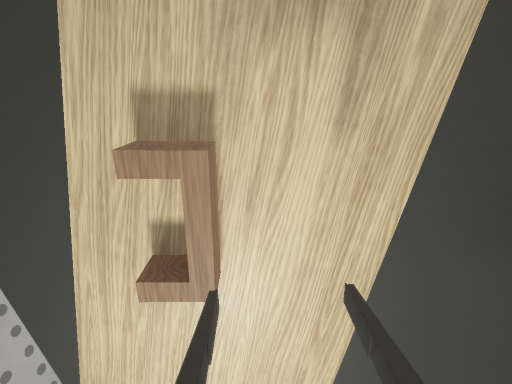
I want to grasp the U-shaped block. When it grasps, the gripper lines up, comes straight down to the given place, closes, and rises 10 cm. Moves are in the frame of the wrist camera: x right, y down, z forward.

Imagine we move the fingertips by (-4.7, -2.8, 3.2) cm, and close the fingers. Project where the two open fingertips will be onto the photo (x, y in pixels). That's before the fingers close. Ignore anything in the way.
(148, 230) and (248, 225)

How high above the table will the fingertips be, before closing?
2.8 cm

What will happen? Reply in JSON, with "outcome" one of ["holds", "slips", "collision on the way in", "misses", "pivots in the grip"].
{"outcome": "holds"}

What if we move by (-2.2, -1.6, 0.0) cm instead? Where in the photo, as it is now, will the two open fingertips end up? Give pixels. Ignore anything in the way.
(173, 265) and (298, 259)

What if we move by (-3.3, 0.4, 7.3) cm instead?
(188, 264) and (268, 261)
